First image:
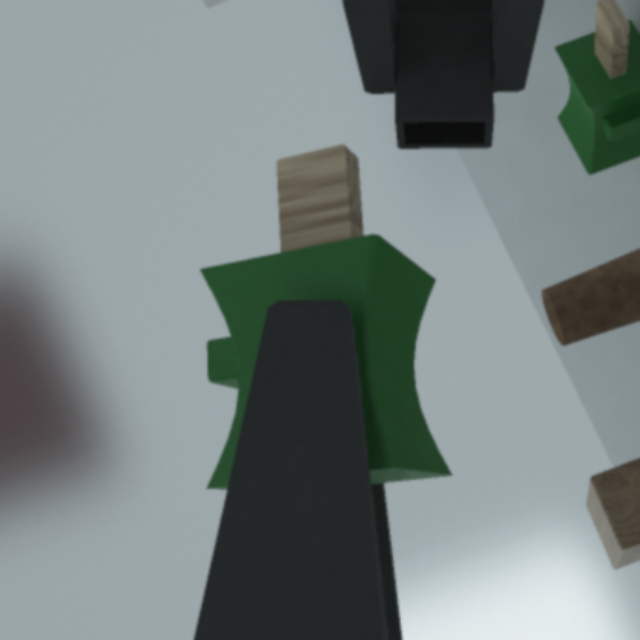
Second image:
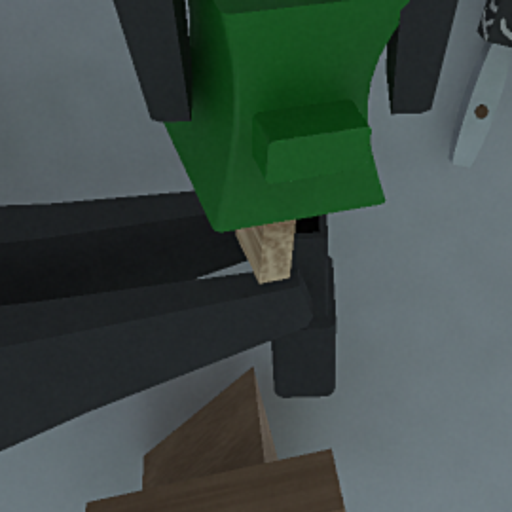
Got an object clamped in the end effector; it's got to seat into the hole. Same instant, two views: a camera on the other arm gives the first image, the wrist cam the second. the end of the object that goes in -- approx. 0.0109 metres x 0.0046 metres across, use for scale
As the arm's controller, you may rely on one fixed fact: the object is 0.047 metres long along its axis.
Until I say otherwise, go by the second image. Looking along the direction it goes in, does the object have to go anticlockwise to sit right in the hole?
No
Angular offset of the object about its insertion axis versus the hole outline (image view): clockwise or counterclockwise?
counterclockwise
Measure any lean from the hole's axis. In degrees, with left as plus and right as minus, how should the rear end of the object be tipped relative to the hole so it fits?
+6.3°
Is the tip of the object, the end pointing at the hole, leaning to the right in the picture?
No
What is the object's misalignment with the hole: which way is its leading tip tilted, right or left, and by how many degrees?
Left, 6.3 degrees
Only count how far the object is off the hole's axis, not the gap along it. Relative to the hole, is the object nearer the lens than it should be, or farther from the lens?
Nearer
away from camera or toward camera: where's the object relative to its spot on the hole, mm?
toward camera, 18.4 mm
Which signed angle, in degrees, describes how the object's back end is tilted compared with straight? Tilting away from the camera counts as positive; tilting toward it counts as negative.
+4.3°
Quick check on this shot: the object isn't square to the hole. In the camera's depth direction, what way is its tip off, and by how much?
Toward the camera, 4.3°
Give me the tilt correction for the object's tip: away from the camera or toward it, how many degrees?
Away from the camera, 4.3°
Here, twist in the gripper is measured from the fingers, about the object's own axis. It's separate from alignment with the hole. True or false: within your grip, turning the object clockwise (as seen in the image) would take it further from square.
False
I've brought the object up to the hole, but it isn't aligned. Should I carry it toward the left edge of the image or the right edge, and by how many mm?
The right edge, 6.2 mm
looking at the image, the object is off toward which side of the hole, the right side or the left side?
the left side
